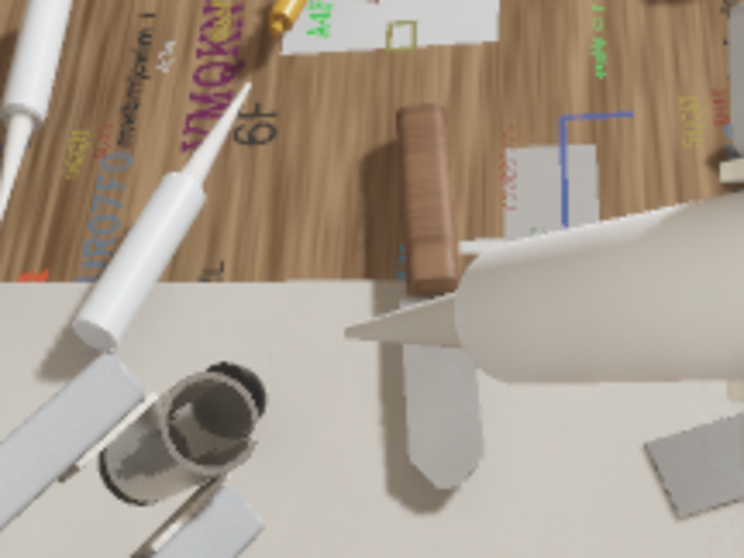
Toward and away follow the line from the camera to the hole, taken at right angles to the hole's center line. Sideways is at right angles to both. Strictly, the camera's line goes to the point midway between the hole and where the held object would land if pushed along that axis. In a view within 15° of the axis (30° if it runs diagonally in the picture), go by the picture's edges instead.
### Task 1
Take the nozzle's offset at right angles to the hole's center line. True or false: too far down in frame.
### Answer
False

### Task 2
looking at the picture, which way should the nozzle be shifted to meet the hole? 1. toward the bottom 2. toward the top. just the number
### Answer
1

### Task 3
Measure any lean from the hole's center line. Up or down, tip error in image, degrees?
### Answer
Up 9°

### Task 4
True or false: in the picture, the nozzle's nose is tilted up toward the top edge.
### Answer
True
